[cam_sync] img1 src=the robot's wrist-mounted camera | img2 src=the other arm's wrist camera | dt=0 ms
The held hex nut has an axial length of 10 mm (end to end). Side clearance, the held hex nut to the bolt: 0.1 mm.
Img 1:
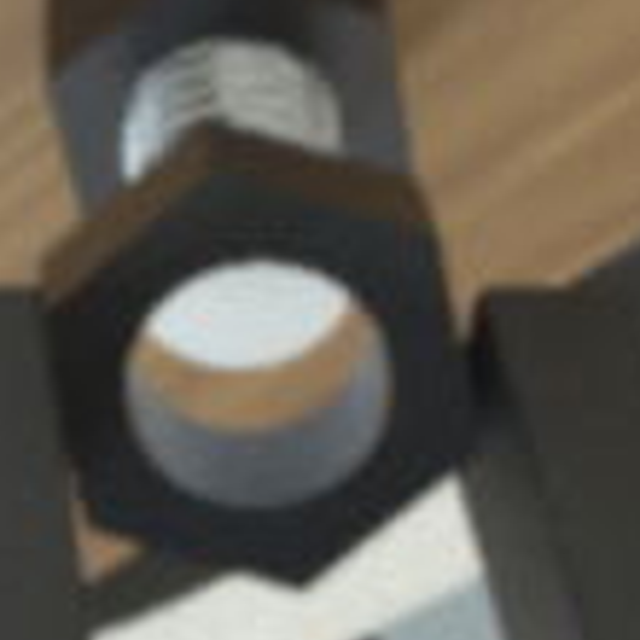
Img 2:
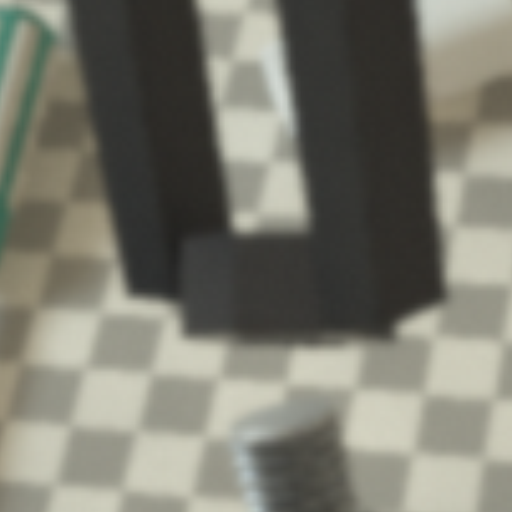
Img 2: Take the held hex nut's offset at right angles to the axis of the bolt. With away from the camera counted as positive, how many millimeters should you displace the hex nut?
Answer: -2.9 mm
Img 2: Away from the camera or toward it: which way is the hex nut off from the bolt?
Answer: away
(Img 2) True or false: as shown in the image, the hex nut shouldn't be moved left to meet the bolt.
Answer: False
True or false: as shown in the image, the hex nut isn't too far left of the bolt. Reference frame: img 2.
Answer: True
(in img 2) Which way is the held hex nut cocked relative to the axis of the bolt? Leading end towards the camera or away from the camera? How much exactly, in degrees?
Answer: towards, 17°
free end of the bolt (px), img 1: [242, 290]
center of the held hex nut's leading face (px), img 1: [247, 318]
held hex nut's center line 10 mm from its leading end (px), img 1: [257, 386]
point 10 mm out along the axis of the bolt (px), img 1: [252, 416]
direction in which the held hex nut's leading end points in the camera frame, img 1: [0.14, -0.35, 0.93]
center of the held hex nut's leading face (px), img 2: [288, 341]
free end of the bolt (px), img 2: [281, 415]
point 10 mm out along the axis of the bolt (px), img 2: [259, 321]
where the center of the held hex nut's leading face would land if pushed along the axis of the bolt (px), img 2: [302, 403]
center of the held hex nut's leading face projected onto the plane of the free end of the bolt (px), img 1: [241, 236]
